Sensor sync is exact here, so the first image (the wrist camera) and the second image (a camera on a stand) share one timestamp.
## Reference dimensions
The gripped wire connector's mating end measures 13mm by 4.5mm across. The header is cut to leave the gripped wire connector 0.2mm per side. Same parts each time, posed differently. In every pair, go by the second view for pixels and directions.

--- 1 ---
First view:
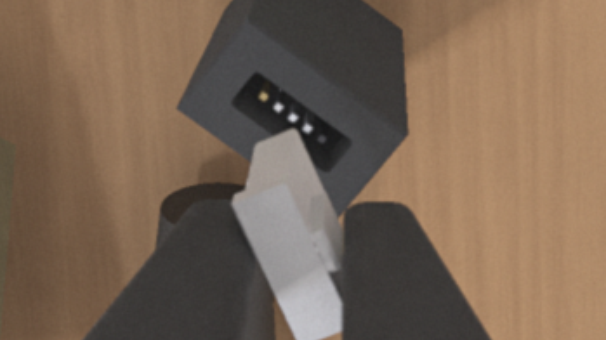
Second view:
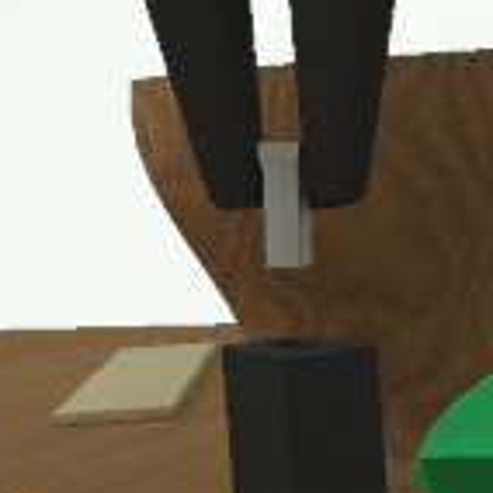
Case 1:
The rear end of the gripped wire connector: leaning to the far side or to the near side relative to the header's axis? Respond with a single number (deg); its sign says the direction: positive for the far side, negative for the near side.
1
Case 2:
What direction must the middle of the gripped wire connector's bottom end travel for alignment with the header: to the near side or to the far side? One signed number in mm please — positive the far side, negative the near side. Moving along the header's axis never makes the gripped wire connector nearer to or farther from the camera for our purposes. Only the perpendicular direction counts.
3.6
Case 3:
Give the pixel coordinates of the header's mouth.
(296, 344)
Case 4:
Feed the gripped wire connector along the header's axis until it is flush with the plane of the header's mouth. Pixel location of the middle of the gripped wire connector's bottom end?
(296, 347)
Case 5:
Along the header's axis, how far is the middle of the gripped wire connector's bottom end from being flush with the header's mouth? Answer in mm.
10.7 mm

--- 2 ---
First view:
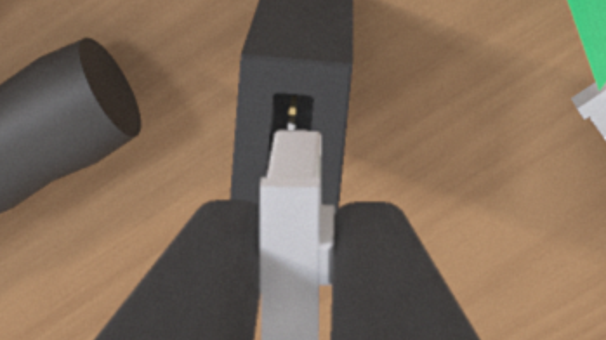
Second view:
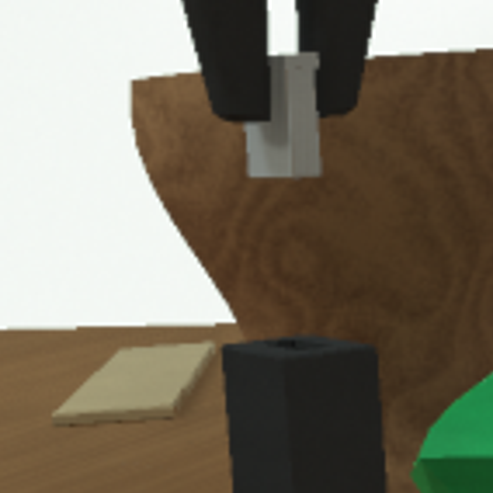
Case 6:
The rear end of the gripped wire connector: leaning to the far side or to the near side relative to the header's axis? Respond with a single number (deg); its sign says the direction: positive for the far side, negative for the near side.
0
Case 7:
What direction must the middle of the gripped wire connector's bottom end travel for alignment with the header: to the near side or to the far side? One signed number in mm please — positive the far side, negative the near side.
-4.2
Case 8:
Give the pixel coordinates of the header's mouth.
(296, 344)
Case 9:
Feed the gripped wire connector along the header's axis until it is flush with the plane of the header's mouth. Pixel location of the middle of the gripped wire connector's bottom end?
(297, 341)
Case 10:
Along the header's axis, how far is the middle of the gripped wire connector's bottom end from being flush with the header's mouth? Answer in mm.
22.1 mm

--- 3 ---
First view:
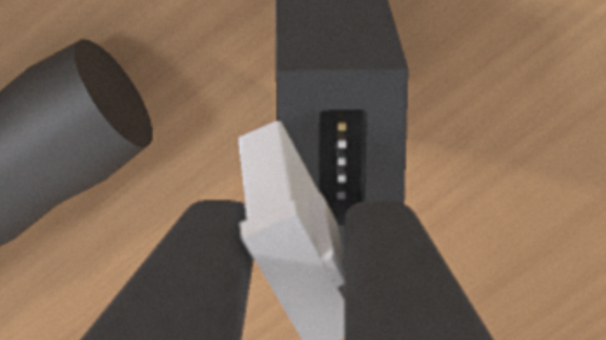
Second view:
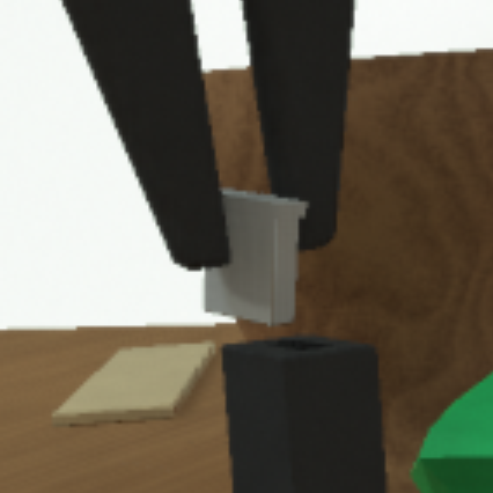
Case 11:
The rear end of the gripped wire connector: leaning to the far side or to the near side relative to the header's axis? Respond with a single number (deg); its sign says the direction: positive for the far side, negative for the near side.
-5
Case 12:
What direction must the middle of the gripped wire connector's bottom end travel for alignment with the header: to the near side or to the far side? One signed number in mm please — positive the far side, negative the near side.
0.8
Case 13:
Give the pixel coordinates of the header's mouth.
(296, 344)
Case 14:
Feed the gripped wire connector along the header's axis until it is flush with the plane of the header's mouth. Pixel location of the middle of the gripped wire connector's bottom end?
(250, 349)
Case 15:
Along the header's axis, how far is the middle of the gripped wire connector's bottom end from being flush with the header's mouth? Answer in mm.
4.2 mm
